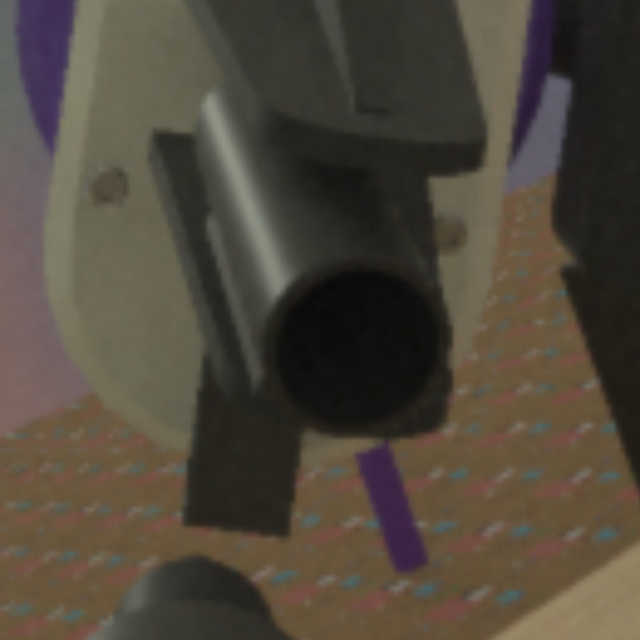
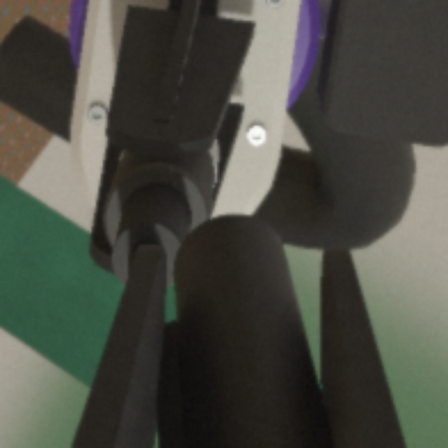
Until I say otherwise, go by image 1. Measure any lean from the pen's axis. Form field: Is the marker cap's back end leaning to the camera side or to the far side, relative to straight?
The back end leans 9° to the camera side.

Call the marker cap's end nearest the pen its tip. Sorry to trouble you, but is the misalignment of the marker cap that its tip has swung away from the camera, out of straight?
Yes

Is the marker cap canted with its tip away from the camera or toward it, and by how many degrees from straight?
Tip away from the camera, 9°

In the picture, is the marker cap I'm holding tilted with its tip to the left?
No

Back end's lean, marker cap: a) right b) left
b

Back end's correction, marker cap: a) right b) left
a

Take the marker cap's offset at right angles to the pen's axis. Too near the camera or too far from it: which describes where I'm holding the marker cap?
Too near the camera.

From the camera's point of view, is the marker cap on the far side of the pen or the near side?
The near side

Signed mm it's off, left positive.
-11.7 mm
